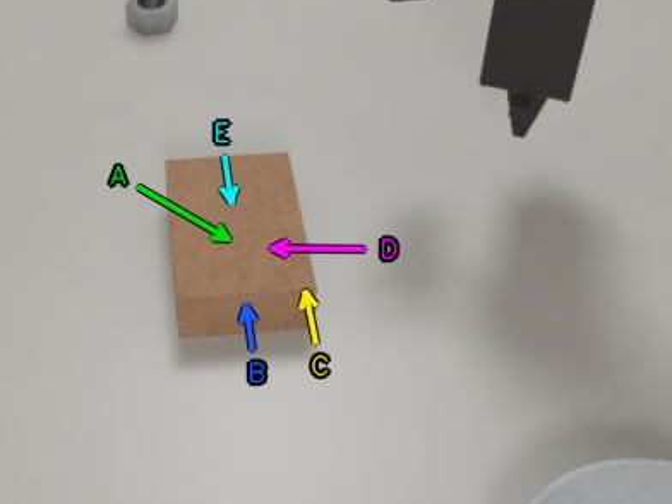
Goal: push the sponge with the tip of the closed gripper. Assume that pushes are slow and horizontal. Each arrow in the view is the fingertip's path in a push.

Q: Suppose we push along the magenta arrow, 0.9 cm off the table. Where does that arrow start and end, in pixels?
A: From (363, 249) to (272, 248)

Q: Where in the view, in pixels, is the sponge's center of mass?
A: (236, 240)

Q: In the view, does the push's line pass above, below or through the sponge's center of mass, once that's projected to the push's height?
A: Through it

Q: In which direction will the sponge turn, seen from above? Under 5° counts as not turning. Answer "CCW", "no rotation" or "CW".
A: no rotation
